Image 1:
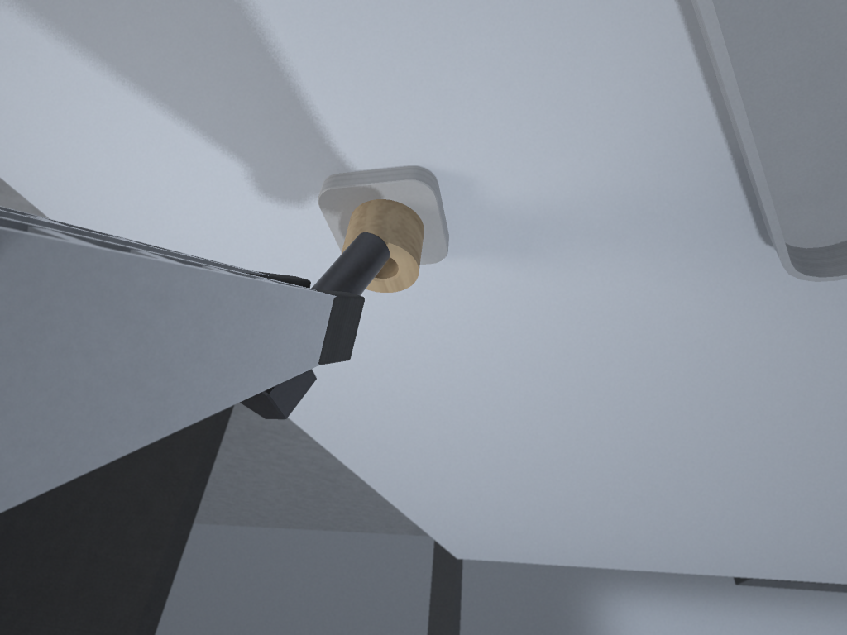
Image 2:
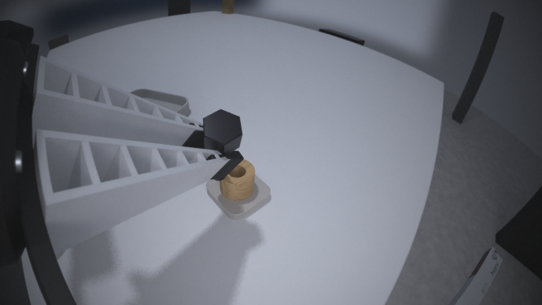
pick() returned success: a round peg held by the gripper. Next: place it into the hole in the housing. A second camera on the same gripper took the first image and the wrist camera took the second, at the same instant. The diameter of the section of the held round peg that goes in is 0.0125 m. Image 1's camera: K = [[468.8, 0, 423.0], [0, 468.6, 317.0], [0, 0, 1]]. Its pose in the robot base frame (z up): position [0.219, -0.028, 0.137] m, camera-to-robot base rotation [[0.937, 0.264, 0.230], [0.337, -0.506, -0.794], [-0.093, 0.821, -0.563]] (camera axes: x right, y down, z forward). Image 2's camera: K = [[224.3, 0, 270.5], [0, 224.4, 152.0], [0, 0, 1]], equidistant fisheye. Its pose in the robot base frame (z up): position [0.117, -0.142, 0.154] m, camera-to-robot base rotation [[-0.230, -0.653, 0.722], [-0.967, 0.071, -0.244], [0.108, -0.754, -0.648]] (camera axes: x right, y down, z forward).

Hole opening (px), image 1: [379, 268]
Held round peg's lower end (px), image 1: [375, 245]
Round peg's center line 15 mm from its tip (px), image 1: [350, 275]
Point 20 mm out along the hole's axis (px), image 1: [370, 313]
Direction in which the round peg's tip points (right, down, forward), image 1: [0.45, -0.69, 0.56]
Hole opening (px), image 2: [236, 170]
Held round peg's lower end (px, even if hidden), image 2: [218, 173]
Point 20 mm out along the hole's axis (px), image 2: [237, 151]
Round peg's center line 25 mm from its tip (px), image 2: [219, 158]
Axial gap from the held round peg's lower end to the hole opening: 3.5 mm
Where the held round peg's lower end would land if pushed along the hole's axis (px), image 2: [218, 176]
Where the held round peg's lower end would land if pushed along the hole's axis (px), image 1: [376, 238]
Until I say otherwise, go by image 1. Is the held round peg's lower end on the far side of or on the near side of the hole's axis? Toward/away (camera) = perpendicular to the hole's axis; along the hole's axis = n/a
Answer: Near side
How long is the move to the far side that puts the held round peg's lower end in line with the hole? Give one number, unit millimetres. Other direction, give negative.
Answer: +15.2
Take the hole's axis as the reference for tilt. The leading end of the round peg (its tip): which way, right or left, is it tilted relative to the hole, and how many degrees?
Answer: Right, 22°
